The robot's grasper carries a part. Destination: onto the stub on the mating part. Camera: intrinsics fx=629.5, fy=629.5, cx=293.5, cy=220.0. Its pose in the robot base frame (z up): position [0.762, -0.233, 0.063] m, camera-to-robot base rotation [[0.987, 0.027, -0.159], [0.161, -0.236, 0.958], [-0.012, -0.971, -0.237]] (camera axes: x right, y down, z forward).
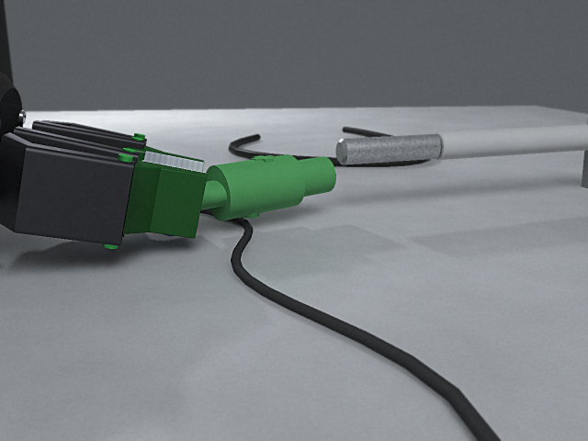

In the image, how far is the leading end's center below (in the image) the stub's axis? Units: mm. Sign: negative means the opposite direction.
9.1

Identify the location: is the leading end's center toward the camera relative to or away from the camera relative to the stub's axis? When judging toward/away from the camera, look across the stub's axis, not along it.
away

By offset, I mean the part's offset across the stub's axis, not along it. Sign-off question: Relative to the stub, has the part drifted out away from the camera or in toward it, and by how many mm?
Out away from the camera, 1.8 mm

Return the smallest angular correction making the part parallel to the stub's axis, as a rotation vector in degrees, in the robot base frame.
[-1, 2, -15]

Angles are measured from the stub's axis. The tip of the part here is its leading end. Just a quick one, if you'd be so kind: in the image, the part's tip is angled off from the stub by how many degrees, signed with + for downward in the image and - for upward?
-4.5°

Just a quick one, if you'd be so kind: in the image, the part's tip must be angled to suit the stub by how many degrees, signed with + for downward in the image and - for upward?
+4.5°

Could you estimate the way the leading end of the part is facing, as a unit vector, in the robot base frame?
[0.72, 0.69, 0.04]

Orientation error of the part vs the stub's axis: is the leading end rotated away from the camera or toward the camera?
away

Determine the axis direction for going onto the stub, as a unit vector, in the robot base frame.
[0.88, 0.48, 0.00]
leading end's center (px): (325, 174)
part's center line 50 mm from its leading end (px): (222, 192)
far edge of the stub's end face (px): (335, 152)
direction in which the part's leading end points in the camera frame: [0.83, -0.18, 0.54]
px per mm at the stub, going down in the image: 2.3
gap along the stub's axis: 6.4 mm
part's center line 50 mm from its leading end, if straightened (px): (210, 182)
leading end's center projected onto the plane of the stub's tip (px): (339, 173)
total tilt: 15.2 degrees
